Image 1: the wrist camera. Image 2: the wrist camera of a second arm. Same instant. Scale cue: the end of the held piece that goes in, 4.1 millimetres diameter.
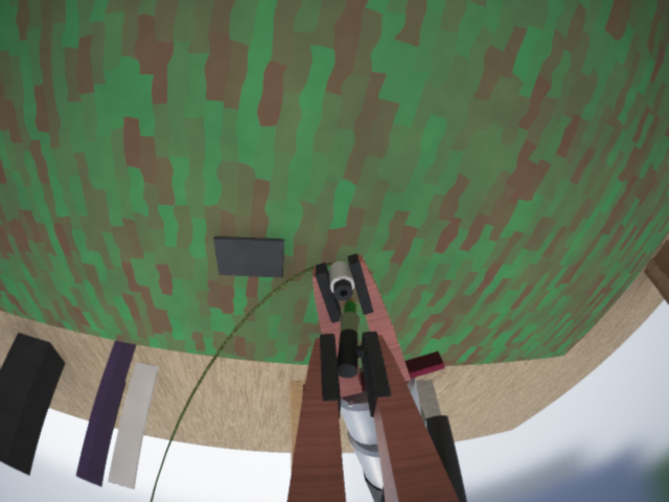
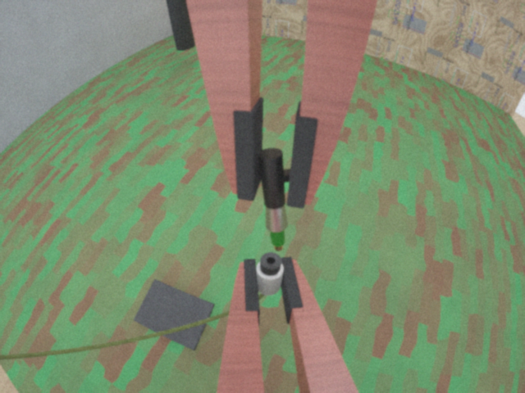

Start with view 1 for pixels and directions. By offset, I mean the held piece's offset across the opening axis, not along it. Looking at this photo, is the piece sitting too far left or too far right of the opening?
It's sitting too far right.
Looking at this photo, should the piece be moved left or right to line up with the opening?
It should be moved left.
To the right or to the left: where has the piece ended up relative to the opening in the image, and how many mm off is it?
To the right, 3.0 mm
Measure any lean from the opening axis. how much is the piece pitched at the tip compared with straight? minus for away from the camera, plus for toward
-1.8°
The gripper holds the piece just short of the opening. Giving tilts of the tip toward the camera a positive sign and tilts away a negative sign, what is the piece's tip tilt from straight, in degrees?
-1.8°
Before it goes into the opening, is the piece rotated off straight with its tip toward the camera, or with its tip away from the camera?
It's rotated with its tip away from the camera.
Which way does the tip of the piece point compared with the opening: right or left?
Right
